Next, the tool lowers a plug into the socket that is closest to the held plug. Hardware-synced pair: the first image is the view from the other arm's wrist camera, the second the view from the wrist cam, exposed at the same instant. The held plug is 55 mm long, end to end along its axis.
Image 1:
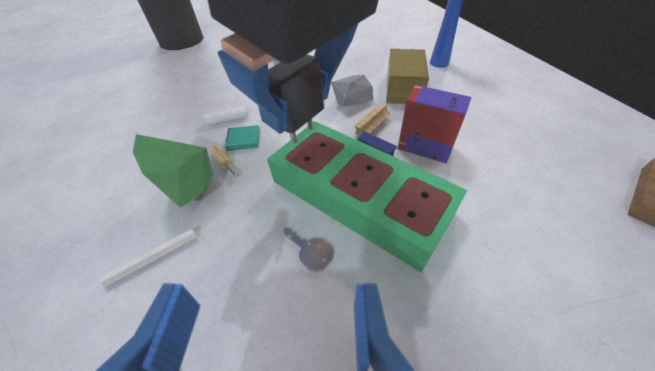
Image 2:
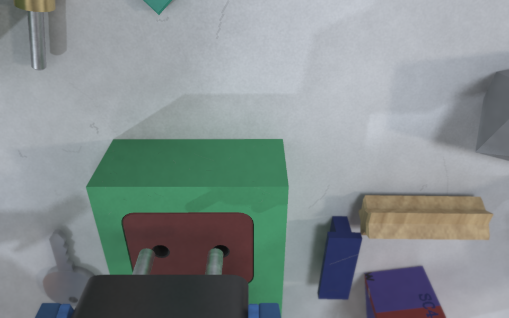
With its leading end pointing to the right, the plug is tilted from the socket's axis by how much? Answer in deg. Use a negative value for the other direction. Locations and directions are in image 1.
1
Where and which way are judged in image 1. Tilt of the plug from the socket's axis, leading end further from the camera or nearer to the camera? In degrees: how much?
1° nearer
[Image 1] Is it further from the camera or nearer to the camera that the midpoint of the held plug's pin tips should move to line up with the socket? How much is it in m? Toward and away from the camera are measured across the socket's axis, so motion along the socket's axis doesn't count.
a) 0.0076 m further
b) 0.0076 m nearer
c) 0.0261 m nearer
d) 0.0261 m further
b
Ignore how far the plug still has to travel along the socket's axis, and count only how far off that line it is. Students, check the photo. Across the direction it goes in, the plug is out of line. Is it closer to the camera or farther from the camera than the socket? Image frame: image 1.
Farther
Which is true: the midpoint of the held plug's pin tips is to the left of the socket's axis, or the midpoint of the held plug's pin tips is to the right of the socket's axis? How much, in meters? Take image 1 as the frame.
0.0078 m left
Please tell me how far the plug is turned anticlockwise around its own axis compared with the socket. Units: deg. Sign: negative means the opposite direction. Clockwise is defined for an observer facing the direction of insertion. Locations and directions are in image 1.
0
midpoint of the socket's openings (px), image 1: (315, 151)
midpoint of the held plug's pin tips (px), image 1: (302, 135)
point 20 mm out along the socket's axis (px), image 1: (312, 131)
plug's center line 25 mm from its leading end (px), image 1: (297, 106)
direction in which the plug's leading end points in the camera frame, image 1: [0.06, 0.66, 0.75]
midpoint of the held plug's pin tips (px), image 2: (181, 252)
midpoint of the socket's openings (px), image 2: (190, 251)
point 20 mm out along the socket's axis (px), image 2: (181, 304)
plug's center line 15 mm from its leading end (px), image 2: (172, 295)
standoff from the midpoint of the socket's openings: 0.0113 m
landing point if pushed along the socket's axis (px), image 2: (187, 225)
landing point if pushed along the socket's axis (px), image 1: (304, 146)
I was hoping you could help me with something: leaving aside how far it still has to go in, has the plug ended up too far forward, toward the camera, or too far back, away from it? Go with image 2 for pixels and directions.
forward
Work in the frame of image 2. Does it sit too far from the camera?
No.
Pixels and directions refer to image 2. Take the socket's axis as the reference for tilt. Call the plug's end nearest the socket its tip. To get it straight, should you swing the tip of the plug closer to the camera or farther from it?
closer
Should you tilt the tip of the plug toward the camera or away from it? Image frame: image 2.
toward
